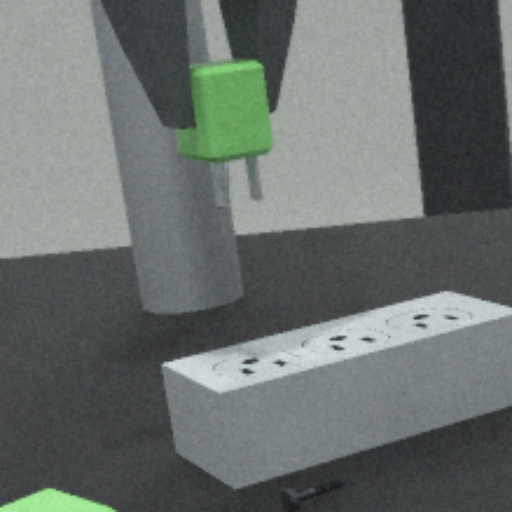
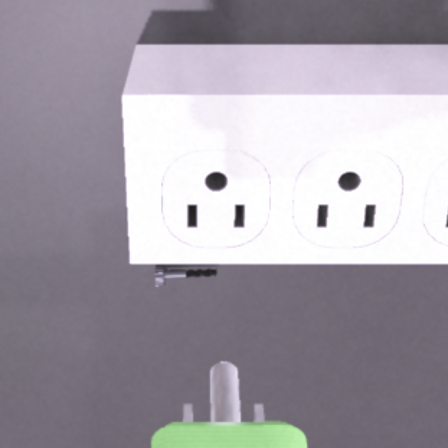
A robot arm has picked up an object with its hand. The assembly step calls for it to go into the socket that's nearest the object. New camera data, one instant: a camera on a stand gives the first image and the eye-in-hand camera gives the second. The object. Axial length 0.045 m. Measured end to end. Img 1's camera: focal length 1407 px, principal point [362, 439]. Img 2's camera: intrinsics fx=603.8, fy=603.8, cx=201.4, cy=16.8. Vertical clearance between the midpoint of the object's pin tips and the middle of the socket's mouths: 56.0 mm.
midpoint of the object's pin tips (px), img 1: [233, 202]
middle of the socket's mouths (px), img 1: [257, 364]
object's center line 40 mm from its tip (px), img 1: [215, 79]
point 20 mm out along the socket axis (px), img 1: [249, 308]
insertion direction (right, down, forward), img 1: [0.12, 0.94, 0.32]
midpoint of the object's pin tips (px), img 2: [223, 394]
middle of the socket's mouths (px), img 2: [216, 200]
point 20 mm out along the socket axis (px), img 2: [218, 253]
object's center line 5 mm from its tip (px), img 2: [224, 421]
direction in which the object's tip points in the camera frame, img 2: [0.00, -0.33, 0.94]
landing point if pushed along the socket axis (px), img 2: [216, 200]
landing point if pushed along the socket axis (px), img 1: [257, 364]

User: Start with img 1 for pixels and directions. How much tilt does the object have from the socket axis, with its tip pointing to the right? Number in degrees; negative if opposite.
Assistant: 0

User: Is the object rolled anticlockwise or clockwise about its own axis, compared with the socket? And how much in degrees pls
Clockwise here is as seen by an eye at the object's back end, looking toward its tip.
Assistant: 0°
